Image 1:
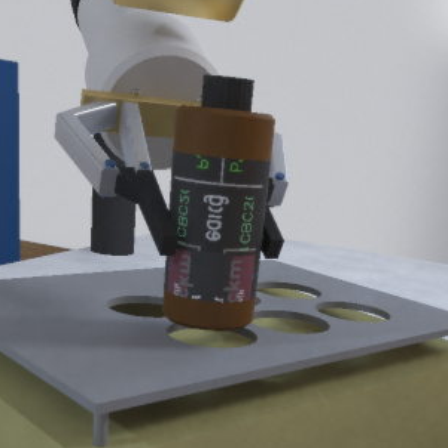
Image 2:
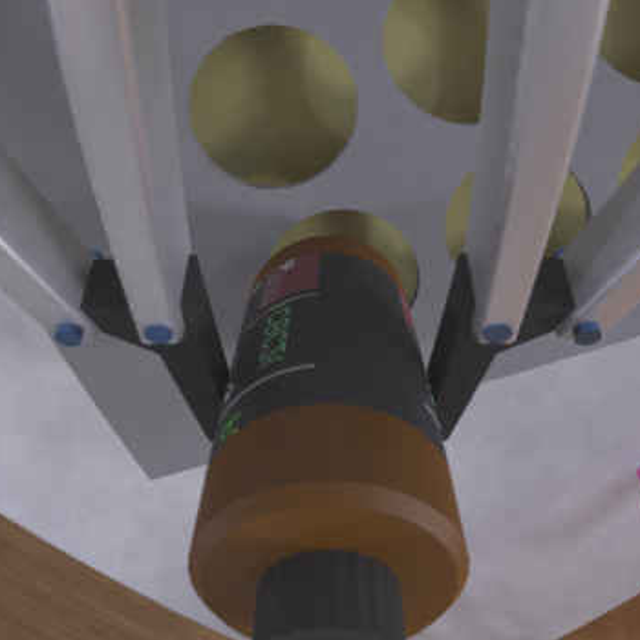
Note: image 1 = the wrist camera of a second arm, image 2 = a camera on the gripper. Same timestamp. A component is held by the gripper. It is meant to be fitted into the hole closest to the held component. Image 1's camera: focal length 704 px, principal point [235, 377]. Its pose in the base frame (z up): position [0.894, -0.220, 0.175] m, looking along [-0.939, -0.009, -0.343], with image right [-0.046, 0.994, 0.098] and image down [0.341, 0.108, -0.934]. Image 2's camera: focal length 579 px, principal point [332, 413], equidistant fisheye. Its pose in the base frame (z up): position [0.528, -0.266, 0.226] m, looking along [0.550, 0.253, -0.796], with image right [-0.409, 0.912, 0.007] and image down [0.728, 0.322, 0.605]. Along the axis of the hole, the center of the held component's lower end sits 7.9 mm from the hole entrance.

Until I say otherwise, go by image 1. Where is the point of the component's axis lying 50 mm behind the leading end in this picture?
[217, 205]
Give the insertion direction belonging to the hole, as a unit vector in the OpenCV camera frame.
[-0.10, 0.93, 0.34]
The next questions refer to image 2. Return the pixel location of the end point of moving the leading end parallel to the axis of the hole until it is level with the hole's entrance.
[327, 293]
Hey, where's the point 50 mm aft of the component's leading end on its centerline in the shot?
[328, 425]
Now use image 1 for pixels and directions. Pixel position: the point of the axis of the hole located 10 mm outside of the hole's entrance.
[214, 312]
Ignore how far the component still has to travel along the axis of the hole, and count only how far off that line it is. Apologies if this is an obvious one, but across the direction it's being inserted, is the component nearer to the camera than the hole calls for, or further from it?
nearer
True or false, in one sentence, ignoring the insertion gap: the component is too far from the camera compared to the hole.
False, it is not too far from the camera.
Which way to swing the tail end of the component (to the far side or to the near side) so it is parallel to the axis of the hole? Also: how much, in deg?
0.0 degrees
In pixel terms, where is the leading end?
[207, 318]
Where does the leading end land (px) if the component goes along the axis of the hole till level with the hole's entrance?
[206, 335]
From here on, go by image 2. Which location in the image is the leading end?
[327, 305]
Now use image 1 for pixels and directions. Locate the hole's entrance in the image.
[212, 333]
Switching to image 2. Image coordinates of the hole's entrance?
[342, 282]
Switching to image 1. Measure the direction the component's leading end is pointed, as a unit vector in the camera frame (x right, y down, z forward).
[-0.10, 0.93, 0.34]
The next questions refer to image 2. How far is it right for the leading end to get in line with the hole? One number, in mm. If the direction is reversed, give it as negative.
4
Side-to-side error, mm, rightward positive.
-4 mm
